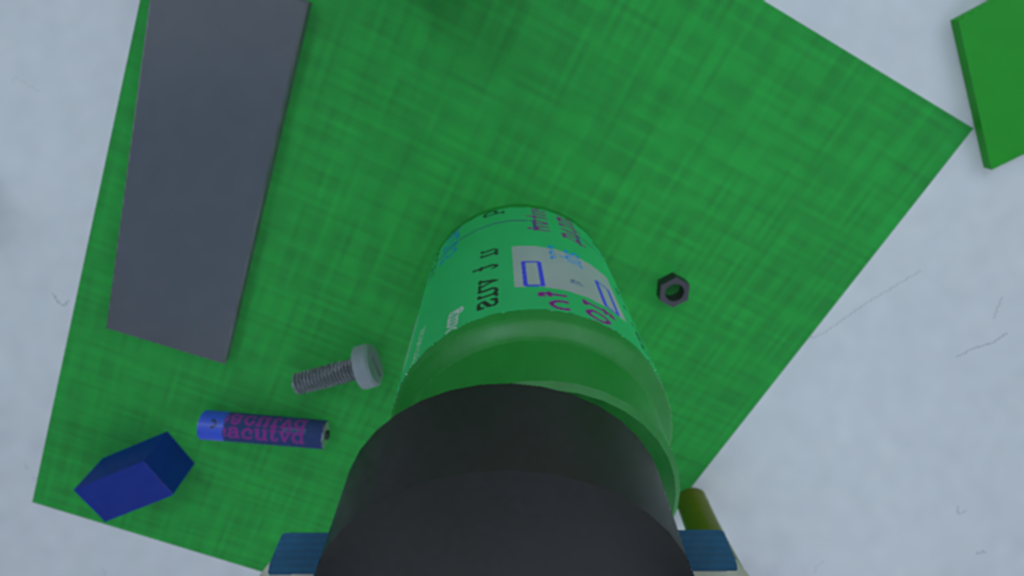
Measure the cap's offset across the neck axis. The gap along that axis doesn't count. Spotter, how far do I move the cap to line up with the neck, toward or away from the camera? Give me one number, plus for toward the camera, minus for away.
-1.2 mm

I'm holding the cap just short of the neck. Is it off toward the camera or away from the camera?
It's off toward the camera.

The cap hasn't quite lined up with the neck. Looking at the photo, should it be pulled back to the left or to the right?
It should be pulled back to the right.
